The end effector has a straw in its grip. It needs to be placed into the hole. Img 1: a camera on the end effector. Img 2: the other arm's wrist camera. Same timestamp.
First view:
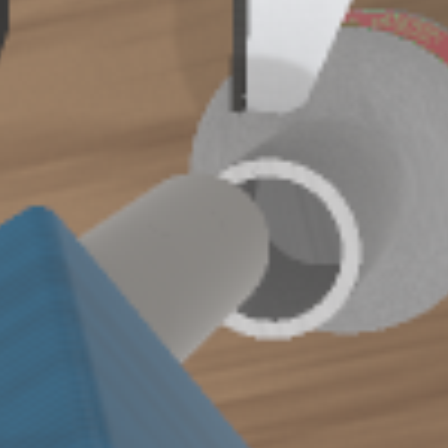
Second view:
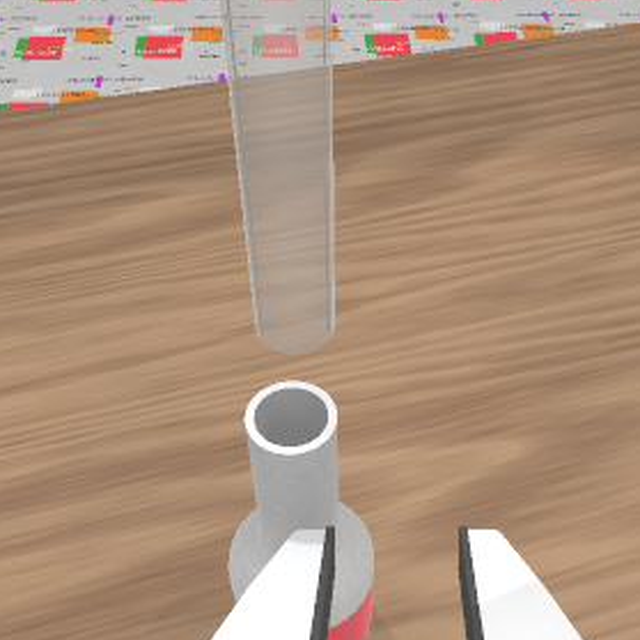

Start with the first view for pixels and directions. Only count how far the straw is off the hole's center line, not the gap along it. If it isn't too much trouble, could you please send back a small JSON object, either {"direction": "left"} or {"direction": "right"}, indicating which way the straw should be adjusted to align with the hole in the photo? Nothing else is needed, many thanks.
{"direction": "right"}

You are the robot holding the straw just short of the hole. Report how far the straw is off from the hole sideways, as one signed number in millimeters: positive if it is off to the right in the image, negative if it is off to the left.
-1.5 mm

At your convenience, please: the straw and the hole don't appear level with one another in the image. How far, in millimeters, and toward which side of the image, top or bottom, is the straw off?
Toward the top, 3.6 mm

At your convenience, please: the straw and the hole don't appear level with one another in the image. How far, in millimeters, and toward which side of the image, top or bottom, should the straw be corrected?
Toward the bottom, 3.6 mm
